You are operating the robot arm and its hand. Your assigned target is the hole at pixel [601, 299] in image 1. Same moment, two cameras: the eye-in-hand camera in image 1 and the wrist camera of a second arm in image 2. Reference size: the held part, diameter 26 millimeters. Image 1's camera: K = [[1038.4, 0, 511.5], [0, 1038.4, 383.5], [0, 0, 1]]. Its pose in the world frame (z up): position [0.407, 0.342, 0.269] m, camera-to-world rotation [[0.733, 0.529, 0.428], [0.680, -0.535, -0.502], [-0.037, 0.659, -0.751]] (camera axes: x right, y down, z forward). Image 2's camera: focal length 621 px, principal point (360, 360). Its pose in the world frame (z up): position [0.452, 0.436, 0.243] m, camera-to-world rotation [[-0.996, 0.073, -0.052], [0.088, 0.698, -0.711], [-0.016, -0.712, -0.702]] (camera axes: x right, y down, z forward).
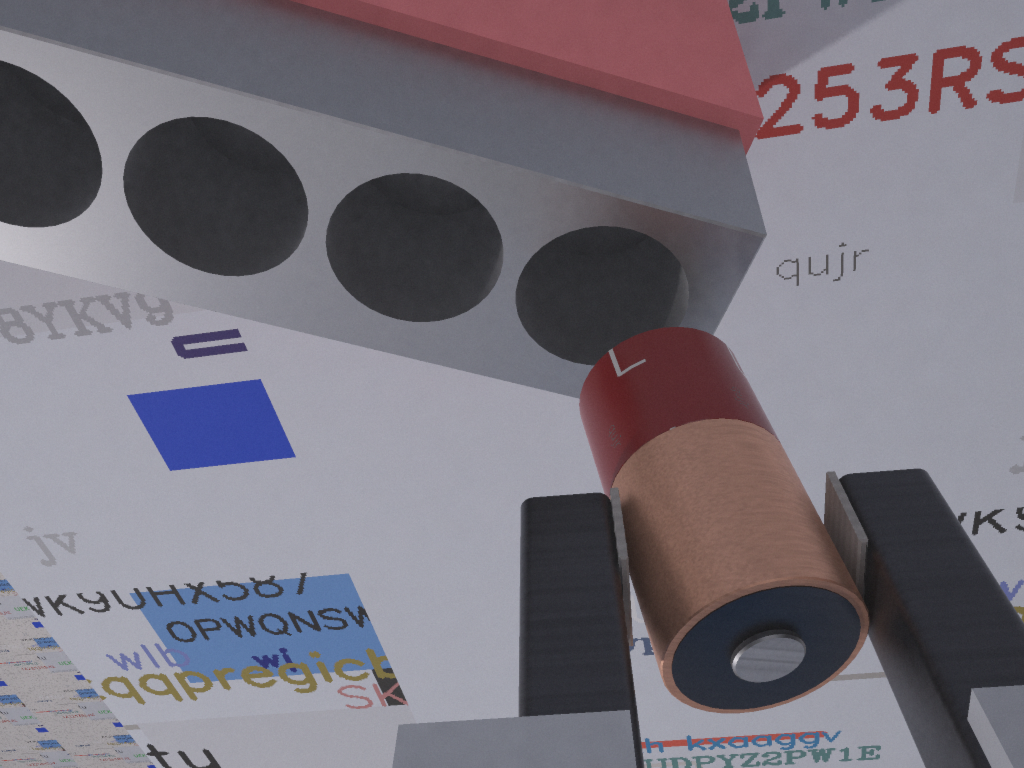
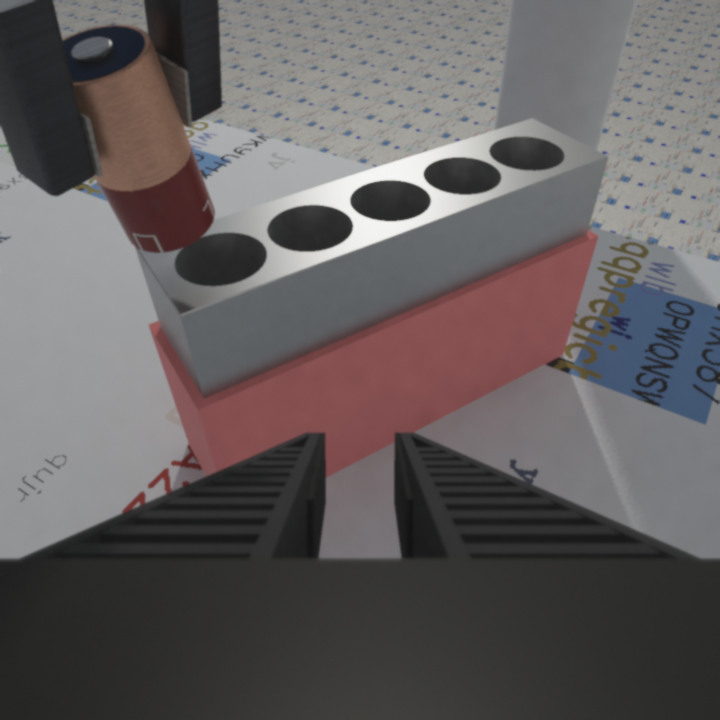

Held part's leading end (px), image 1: (659, 392)
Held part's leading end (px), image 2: (171, 221)
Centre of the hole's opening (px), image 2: (221, 258)
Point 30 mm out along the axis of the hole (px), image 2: (202, 167)
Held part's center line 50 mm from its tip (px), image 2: (93, 52)
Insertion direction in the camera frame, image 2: [0.02, 0.71, 0.70]
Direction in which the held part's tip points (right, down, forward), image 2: [0.10, 0.58, 0.81]
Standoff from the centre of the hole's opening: 14 mm
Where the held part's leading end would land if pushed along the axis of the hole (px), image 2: (181, 261)
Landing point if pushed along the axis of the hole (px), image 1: (653, 337)
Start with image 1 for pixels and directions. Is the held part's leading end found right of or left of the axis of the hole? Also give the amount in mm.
Right, 8 mm
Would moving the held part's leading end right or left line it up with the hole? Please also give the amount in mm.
Left, 8 mm
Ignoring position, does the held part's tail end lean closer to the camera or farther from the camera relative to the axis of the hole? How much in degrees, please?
Closer, 1°
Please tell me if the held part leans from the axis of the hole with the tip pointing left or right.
Left
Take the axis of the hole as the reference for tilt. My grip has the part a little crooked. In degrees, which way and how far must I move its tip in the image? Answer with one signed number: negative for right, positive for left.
-11°
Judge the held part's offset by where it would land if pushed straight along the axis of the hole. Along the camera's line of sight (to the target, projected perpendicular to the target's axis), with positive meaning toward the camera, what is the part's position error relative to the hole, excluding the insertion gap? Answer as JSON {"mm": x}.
{"mm": -9}
